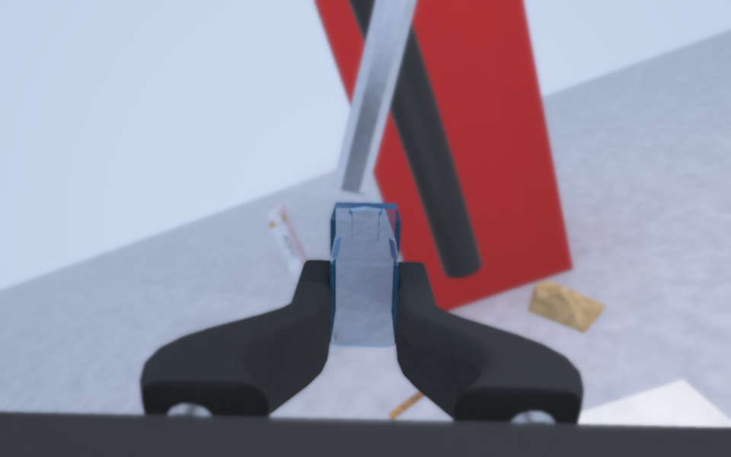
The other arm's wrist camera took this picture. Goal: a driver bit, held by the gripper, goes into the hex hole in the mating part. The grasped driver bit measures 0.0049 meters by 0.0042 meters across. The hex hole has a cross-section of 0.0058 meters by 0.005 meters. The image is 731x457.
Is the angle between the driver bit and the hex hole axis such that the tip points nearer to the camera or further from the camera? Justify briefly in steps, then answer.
If it were straight, the driver bit would be seen about 78° from end-on
It's seen about 82° from end-on
Its tail end leans 82 - 78 = 4° further from the camera, so its tip points nearer to the camera
Final answer: nearer
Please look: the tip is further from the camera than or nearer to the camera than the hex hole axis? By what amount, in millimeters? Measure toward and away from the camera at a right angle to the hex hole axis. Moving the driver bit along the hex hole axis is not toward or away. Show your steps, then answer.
Tip at (349, 191), hex hole at (365, 211)
Gap along the axis ≈ 7.9 mm
Pushed straight in, it lands at (348, 246)
Its miss has a component of 35.3 px nearer to the camera
Scale that way ≈ 1.79 px/mm
Offset = 35.3 / 1.79 = 19.7 mm
Final answer: nearer, 19.7 mm
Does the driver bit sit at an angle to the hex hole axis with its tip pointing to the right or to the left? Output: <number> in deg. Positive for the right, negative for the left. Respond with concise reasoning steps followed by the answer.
Tip at (349, 191)
20 mm back along its center line: (387, 36)
If it were straight, that would be at (350, 28)
The difference has a component of 36.7 px to the right
At about 8.14 px/mm, that's 36.7 / 8.14 = 4.5 mm
Its tail end leans asin(4.5 / 20) = 13° that way, so its tip points to the left
Final answer: -13
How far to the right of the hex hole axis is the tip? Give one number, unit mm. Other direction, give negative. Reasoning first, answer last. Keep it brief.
Tip at (349, 191), hex hole at (365, 211)
Gap along the axis ≈ 7.9 mm
Pushed straight in, it lands at (348, 246)
Its miss has a component of 16.0 px to the left
Scale that way ≈ 6.14 px/mm
Offset = 16.0 / 6.14 = 2.6 mm
Final answer: -2.6
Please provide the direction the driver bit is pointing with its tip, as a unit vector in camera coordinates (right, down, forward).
[-0.24, 0.95, 0.21]
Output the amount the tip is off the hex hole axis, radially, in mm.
19.9 mm
